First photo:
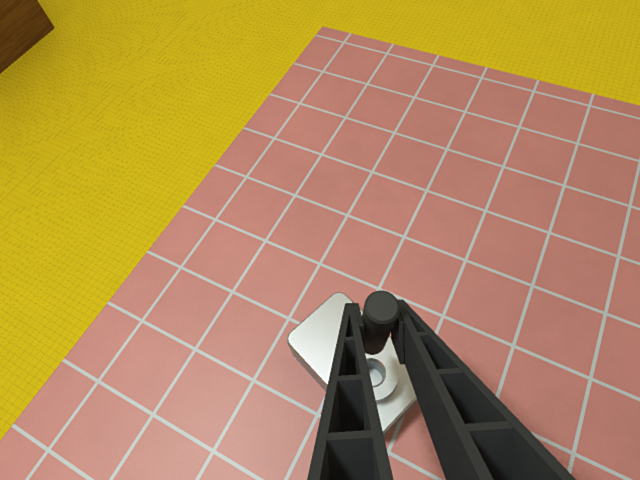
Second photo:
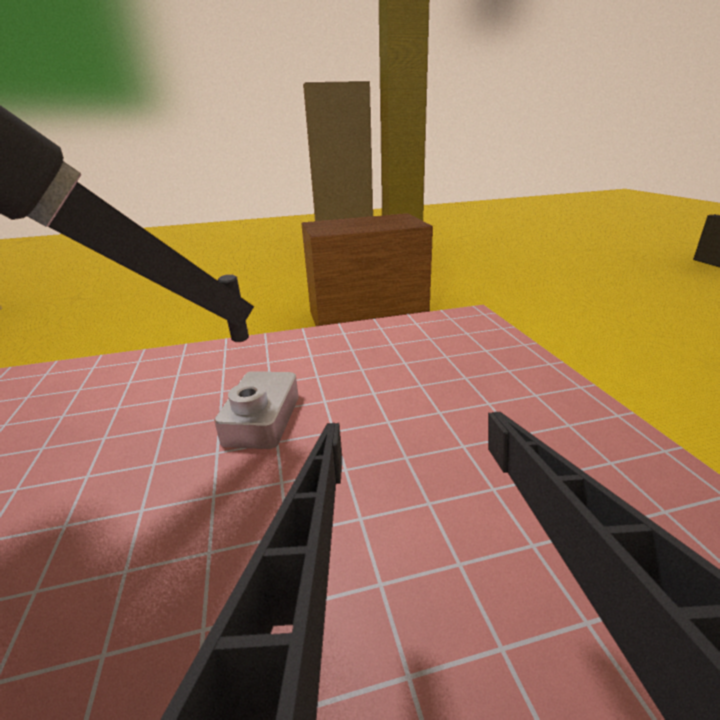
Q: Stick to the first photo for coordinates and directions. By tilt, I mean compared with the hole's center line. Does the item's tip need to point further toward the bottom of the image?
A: Yes
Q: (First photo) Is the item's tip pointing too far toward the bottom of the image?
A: No
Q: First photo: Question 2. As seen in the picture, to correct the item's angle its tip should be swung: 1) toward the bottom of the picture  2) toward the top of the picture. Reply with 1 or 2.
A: 1
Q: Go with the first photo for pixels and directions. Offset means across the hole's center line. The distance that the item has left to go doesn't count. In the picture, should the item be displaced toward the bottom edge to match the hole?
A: Yes
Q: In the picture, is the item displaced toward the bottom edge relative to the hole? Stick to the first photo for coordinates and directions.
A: No
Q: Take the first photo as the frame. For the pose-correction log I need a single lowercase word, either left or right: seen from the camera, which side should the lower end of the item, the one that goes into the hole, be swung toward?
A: right
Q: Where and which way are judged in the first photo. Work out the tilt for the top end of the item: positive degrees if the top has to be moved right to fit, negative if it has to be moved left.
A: -4°
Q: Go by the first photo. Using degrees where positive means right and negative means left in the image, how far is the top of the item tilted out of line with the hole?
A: 4°
